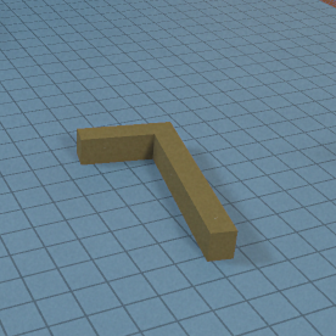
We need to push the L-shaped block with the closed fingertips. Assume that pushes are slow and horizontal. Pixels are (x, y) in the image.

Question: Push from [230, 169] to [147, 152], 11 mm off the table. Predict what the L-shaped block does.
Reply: It slides, and turns counterclockwise by about 20° (seen from above).
